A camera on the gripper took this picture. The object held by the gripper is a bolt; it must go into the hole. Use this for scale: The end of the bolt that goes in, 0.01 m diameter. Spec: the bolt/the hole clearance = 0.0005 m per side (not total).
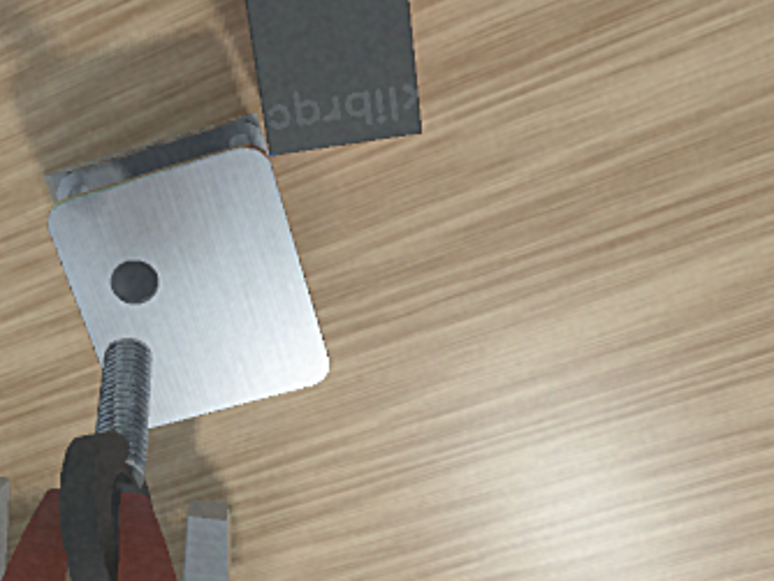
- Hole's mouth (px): (134, 282)
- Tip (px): (128, 354)
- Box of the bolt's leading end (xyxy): [104, 337, 152, 371]
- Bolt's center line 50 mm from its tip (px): (108, 573)
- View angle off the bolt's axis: 44°
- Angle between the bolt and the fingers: 20°
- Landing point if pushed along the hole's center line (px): (133, 294)
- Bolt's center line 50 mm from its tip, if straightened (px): (115, 506)
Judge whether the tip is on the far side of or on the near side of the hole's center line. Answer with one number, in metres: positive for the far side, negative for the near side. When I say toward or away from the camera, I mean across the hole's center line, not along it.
0.0030
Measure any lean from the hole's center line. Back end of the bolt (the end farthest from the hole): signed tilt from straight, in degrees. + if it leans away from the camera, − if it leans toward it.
17°
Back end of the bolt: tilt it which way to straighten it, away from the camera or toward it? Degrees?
Toward the camera, 17°
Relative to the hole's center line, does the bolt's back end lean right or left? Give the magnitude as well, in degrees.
0°
